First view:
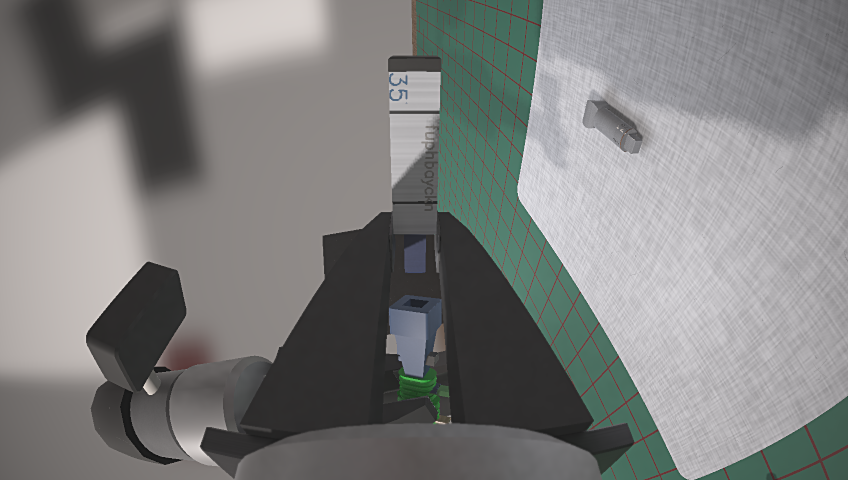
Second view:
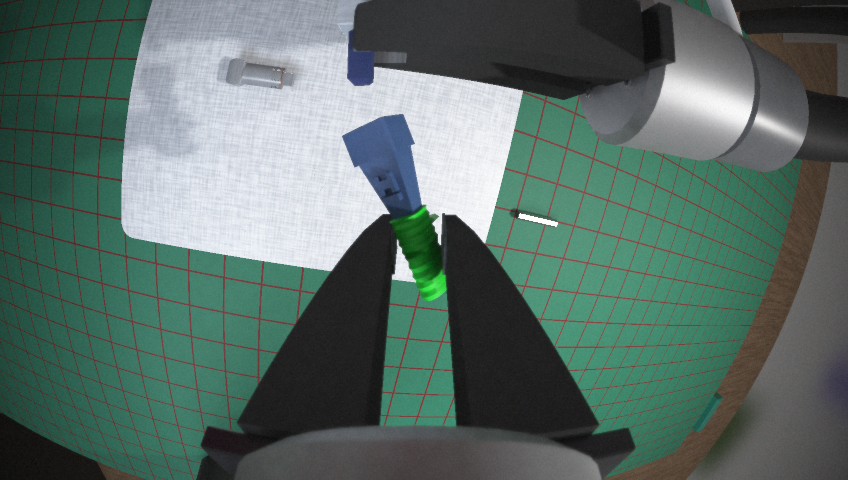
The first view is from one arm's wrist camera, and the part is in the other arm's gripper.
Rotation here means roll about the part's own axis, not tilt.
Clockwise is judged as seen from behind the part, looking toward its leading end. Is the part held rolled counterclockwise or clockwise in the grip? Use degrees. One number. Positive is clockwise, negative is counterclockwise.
-23

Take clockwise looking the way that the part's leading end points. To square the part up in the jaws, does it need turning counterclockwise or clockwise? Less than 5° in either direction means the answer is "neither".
Clockwise
